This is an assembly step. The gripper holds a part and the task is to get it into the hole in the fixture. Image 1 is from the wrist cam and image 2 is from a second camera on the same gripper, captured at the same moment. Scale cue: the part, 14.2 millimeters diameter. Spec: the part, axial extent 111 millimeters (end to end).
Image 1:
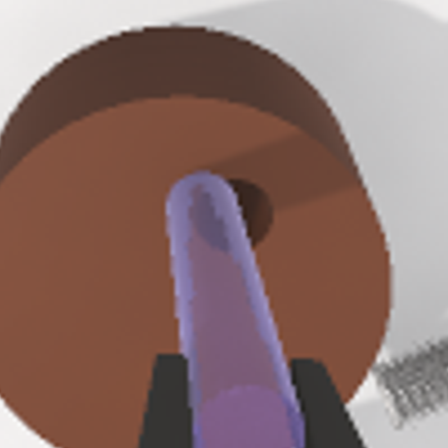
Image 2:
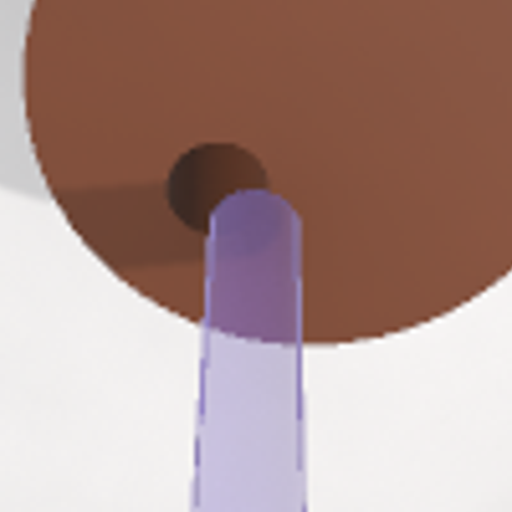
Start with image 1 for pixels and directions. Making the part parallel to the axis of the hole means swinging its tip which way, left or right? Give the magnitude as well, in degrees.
right, 1°

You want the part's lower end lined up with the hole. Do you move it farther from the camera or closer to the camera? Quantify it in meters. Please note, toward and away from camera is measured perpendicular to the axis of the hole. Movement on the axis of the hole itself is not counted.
farther, 0.004 m

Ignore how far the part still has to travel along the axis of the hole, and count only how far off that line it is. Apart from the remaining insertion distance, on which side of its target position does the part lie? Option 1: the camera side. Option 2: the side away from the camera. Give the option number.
1

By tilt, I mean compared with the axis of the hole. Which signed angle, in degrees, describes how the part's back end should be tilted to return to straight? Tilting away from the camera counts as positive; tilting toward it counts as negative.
+7°
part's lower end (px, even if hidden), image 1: (201, 206)
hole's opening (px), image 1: (233, 216)
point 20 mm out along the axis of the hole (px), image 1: (240, 257)
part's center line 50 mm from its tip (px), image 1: (217, 284)
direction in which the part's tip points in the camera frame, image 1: [-0.04, -0.34, 0.94]
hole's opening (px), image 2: (218, 189)
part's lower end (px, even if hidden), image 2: (254, 224)
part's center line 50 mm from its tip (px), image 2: (250, 433)
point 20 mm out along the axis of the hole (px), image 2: (219, 247)
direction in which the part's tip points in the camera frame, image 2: [-0.02, -0.57, 0.82]
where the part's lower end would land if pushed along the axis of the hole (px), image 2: (254, 217)
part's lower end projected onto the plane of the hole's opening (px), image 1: (200, 201)
